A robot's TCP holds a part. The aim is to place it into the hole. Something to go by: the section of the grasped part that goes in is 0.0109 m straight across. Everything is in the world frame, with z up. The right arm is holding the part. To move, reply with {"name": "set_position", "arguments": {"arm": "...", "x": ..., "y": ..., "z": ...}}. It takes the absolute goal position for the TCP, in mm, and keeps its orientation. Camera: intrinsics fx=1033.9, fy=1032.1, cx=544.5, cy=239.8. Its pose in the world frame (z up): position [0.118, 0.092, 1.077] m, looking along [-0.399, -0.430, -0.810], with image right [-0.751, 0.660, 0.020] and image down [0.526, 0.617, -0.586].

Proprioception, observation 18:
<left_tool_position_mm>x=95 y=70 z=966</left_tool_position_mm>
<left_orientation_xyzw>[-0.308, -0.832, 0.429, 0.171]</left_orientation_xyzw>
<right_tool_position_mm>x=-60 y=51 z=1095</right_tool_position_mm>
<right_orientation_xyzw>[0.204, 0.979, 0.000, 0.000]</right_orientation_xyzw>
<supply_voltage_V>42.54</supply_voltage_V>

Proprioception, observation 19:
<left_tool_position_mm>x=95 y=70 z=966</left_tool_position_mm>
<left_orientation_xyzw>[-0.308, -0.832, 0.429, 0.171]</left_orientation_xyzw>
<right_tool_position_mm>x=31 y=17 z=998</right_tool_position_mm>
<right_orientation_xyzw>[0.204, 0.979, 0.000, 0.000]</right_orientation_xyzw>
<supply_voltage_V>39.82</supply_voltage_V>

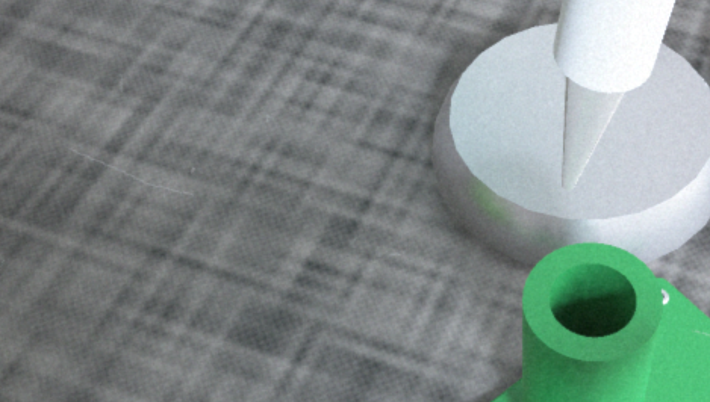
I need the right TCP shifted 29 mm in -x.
{"name": "set_position", "arguments": {"arm": "right", "x": 2, "y": 17, "z": 998}}
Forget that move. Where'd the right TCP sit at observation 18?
x=-60 y=51 z=1095
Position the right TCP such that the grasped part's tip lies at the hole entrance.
{"name": "set_position", "arguments": {"arm": "right", "x": 38, "y": 32, "z": 985}}
